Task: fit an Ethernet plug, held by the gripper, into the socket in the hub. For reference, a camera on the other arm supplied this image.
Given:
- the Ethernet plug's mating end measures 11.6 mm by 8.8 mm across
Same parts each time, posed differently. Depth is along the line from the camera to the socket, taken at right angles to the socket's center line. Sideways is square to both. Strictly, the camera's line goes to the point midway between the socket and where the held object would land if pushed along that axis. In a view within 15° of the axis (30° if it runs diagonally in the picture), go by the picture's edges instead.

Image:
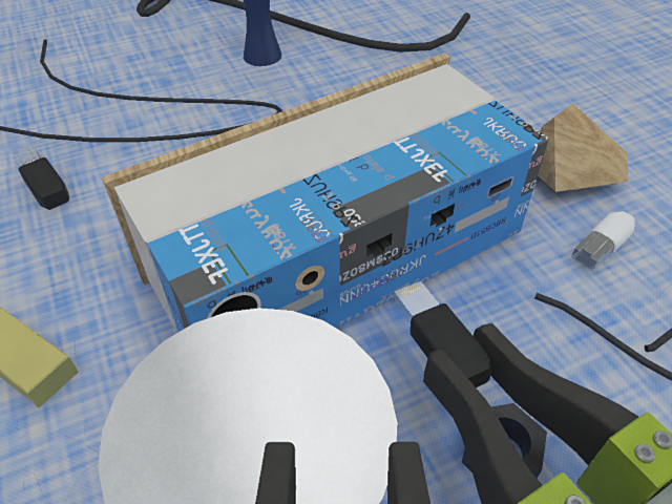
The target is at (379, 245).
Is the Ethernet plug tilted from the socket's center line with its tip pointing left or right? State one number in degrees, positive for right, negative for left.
3.3
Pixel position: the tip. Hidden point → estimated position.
(406, 291)
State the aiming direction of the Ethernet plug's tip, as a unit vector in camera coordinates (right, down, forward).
[-0.43, -0.61, 0.67]

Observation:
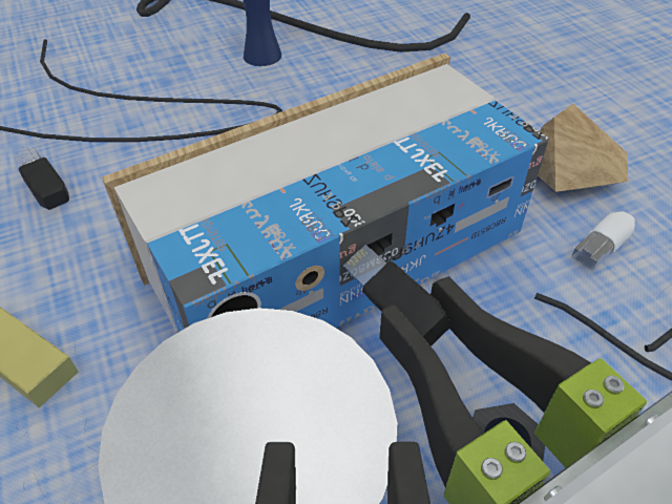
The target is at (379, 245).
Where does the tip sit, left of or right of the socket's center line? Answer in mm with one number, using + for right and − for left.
-9.8
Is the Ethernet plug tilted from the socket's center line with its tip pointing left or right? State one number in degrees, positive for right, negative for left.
-4.8
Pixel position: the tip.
(357, 258)
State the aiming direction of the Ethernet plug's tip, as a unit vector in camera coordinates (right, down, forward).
[-0.55, -0.52, 0.65]

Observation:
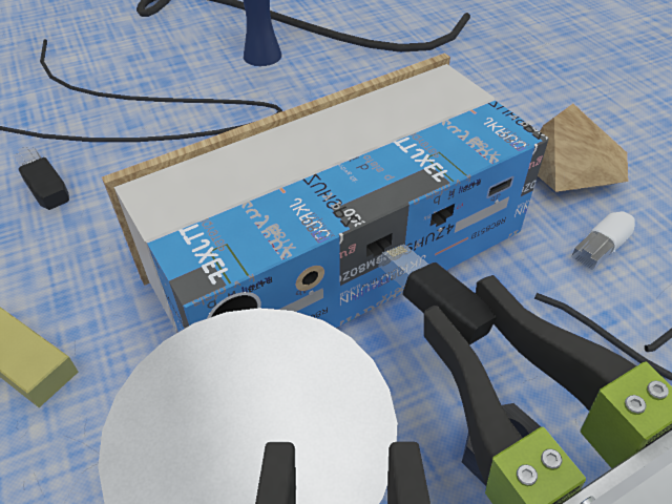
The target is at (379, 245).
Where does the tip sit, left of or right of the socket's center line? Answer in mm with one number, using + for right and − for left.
0.7
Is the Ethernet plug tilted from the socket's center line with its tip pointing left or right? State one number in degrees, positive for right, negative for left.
-6.4
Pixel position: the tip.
(391, 254)
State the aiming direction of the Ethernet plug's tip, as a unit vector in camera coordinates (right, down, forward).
[-0.63, -0.56, 0.54]

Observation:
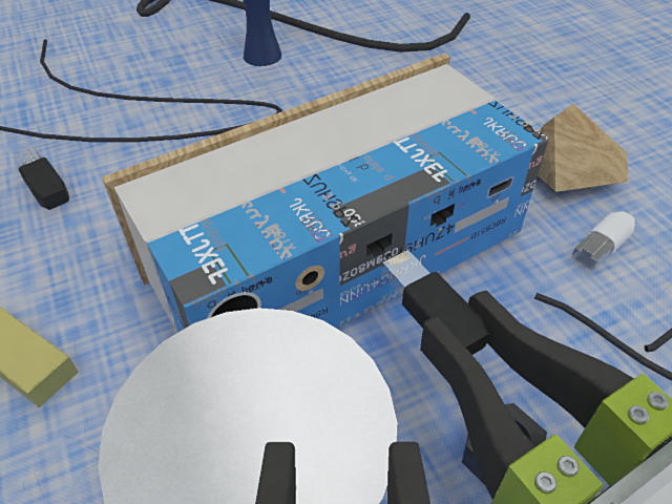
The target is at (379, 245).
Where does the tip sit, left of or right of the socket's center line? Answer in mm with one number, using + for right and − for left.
0.0
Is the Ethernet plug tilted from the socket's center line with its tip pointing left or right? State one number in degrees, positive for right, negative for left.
0.0
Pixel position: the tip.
(394, 261)
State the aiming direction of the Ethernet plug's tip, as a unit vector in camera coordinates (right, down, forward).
[-0.53, -0.62, 0.57]

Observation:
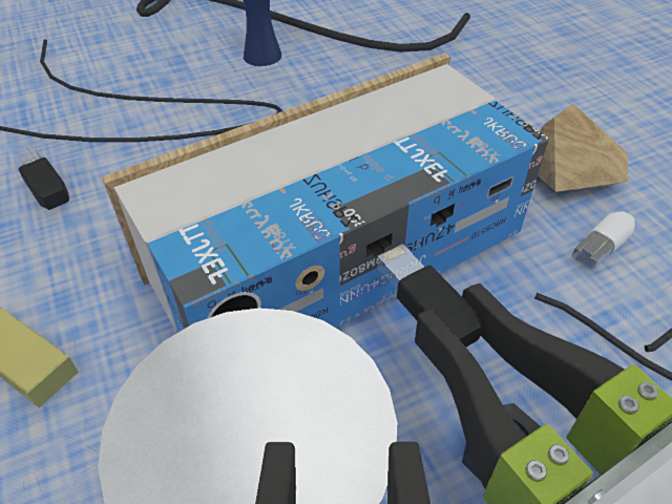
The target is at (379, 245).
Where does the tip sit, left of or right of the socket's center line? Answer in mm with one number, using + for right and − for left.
0.2
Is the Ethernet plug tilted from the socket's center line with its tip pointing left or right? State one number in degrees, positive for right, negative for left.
0.0
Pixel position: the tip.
(389, 255)
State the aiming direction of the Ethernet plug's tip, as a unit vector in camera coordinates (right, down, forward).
[-0.53, -0.62, 0.57]

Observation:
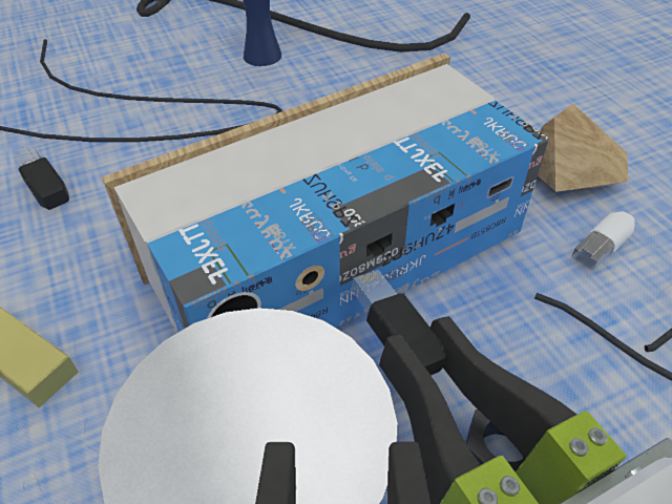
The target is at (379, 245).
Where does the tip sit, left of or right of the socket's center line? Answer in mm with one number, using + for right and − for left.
-13.2
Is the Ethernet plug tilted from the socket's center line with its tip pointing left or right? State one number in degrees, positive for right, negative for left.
3.5
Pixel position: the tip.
(364, 279)
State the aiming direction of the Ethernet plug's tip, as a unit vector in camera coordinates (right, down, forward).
[-0.48, -0.66, 0.58]

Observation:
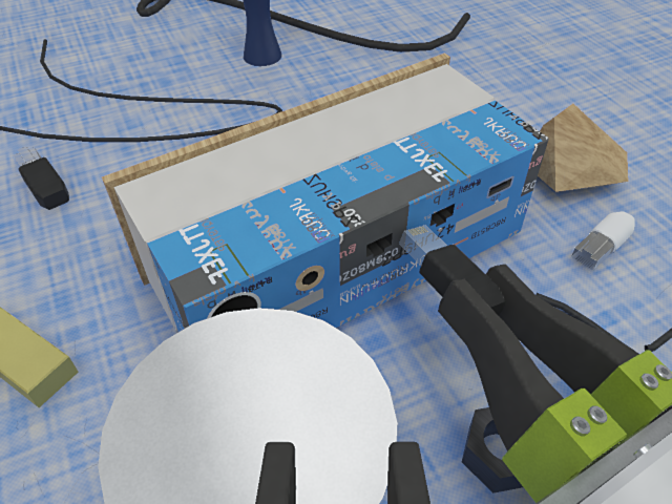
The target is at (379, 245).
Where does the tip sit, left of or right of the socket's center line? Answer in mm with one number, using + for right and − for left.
12.2
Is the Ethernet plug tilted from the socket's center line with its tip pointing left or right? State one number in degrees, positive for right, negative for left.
-0.2
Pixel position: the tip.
(412, 233)
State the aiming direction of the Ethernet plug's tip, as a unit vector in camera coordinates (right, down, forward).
[-0.54, -0.63, 0.56]

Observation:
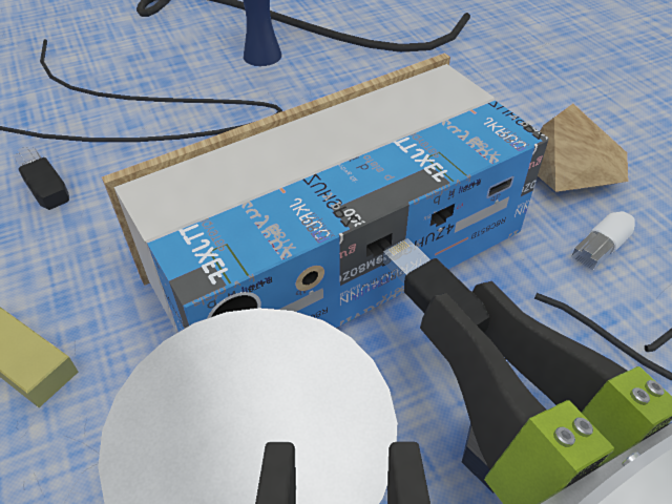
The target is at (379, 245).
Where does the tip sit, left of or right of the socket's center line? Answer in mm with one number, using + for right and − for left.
3.2
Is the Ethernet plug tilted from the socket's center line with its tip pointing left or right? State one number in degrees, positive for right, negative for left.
-1.4
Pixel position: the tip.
(395, 250)
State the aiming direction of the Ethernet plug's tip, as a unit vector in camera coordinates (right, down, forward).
[-0.55, -0.61, 0.57]
